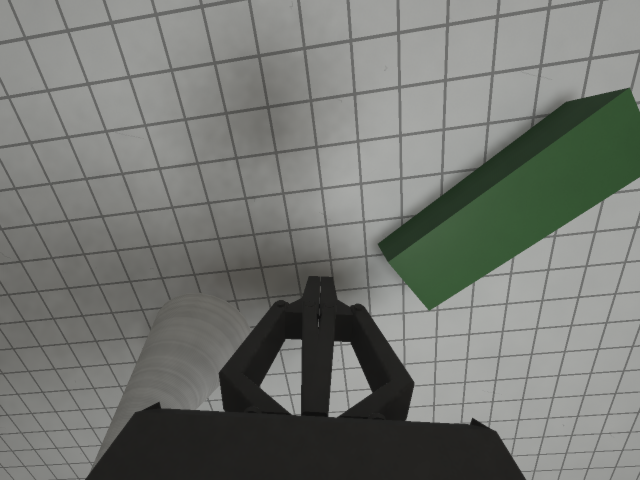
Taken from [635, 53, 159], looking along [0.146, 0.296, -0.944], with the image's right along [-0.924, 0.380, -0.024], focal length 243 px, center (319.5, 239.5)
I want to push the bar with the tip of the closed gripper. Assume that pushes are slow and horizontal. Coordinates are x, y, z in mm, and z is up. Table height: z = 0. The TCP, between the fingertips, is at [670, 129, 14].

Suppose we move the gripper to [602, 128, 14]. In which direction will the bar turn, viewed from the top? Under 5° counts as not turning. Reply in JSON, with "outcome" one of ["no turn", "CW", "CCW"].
{"outcome": "no turn"}
